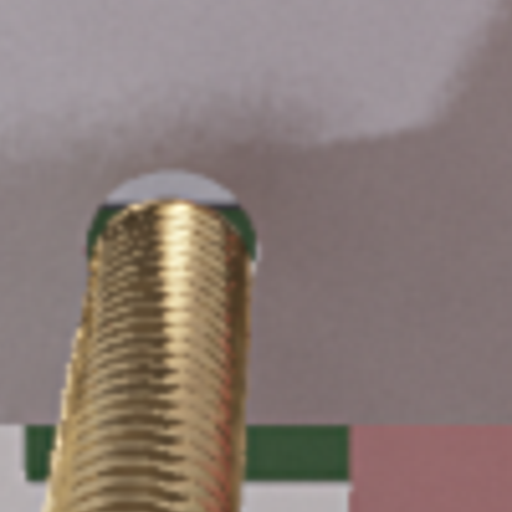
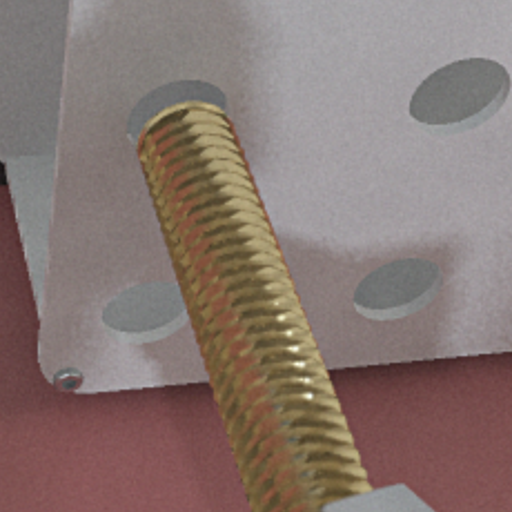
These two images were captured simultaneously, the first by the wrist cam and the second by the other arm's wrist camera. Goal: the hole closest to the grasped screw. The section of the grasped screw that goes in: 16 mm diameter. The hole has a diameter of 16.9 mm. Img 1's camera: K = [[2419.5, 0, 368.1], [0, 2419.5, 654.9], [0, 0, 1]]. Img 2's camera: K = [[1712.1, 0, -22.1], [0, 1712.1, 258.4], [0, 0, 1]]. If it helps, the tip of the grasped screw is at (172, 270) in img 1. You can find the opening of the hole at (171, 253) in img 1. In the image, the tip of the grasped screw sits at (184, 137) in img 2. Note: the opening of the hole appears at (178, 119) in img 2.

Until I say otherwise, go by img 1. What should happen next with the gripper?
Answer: Tilt the grasped screw's rear end 2.8° to the right, pivoting on its tip. Then slide it straight in.
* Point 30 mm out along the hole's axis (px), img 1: (171, 390)
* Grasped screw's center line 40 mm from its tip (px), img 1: (148, 470)
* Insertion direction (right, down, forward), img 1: [-0.07, -0.54, 0.84]
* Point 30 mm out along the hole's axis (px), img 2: (224, 256)
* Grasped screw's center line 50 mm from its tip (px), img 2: (266, 371)
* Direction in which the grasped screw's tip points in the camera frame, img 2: [-0.14, -0.70, 0.70]
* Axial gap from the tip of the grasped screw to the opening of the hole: 4.0 mm
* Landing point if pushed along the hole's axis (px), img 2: (178, 119)
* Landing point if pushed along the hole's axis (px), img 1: (172, 253)
